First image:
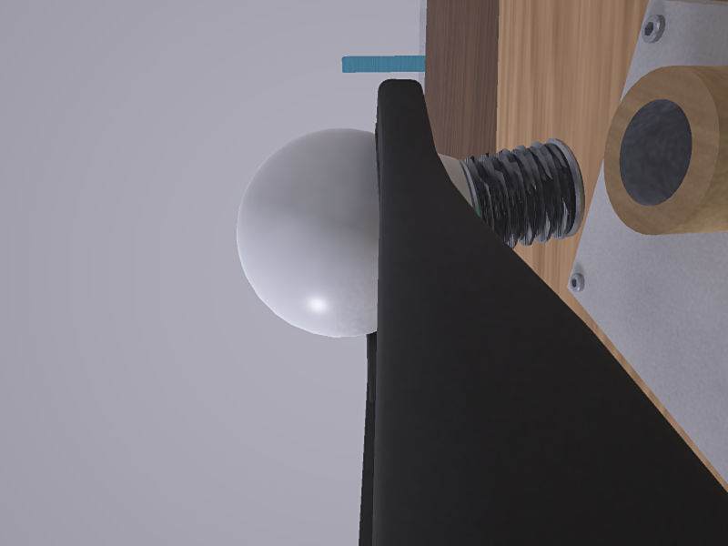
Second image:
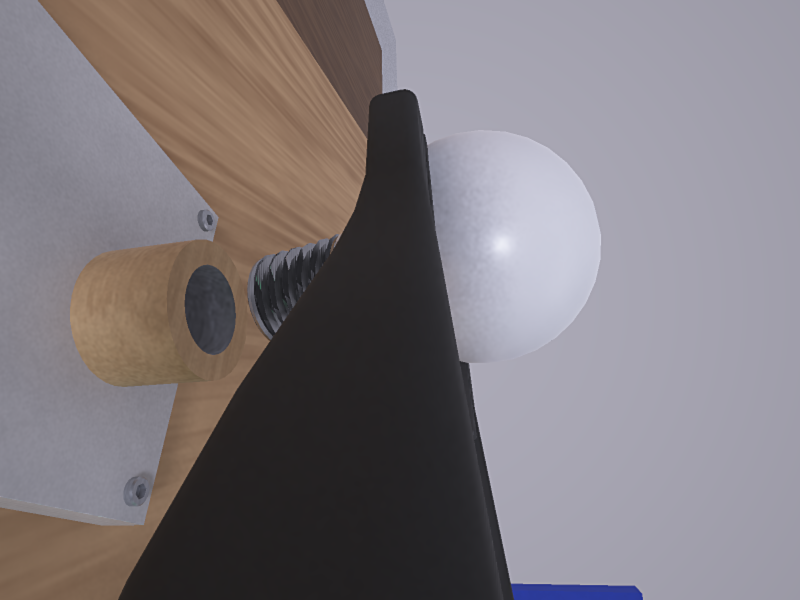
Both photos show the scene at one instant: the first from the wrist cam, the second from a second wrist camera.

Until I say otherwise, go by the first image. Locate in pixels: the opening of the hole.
[651, 154]
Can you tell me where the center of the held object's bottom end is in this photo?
[563, 188]
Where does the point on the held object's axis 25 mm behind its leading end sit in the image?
[415, 218]
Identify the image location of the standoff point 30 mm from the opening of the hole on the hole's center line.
[479, 159]
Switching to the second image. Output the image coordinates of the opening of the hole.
[212, 309]
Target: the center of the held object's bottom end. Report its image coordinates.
[275, 302]
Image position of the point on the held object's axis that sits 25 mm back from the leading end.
[403, 268]
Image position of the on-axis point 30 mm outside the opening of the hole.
[360, 294]
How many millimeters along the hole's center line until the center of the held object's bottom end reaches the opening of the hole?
15.7 mm
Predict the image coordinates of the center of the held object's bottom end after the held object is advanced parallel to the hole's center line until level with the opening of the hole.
[196, 310]
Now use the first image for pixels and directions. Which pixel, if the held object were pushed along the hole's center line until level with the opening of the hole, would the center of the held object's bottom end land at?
[652, 184]
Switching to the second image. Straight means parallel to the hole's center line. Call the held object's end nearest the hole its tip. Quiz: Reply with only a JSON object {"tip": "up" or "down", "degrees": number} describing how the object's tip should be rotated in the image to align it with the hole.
{"tip": "up", "degrees": 8}
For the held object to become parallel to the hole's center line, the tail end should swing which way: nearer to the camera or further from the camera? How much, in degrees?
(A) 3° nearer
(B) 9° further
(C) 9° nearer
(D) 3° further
B
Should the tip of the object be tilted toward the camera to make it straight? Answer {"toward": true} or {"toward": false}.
{"toward": true}
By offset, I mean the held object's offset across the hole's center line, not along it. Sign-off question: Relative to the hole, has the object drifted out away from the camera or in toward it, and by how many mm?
In toward the camera, 5.1 mm
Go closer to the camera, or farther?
Farther.
